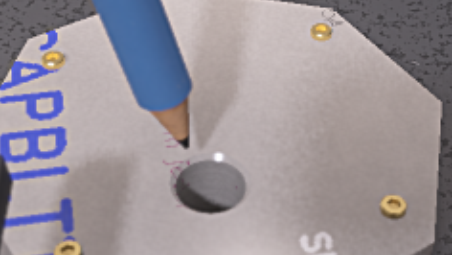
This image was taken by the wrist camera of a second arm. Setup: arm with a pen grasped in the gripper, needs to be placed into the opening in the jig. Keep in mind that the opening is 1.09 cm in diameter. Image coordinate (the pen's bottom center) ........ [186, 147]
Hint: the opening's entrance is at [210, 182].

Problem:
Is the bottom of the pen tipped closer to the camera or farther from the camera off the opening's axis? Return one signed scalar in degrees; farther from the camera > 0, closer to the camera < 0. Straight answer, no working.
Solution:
-3
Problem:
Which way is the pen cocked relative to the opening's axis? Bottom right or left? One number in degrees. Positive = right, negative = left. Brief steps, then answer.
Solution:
Bottom at [186, 147]
20 mm back along its center line: [145, 45]
If it were straight, that would be at [184, 44]
The difference has a component of 39.4 px left
At about 7.39 px/mm, that's 39.4 / 7.39 = 5.3 mm
Its top leans asin(5.3 / 20) = 15° that way, so its bottom points right
Final answer: 15
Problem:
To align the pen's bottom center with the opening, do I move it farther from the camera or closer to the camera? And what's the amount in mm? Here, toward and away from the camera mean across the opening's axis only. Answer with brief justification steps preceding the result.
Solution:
Bottom at [186, 147], opening at [210, 182]
Gap along the axis ≈ 5.4 mm
Pushed straight in, it lands at [187, 171]
Its miss has a component of 11.6 px farther from the camera
Scale that way ≈ 4.84 px/mm
Offset = 11.6 / 4.84 = 2.4 mm
Final answer: closer, 2.4 mm
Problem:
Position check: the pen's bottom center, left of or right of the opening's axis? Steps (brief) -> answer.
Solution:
Bottom at [186, 147], opening at [210, 182]
Gap along the axis ≈ 5.4 mm
Pushed straight in, it lands at [187, 171]
Its miss has a component of 23.4 px left
Scale that way ≈ 6.5 px/mm
Offset = 23.4 / 6.5 = 3.6 mm
Final answer: left
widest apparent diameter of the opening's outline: 71 px
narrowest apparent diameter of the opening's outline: 53 px
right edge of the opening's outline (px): [246, 182]
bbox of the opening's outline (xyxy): [175, 156, 246, 210]
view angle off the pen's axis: 49°
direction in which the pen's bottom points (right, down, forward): [0.23, 0.72, 0.65]
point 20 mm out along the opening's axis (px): [211, 86]
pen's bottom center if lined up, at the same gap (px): [210, 158]
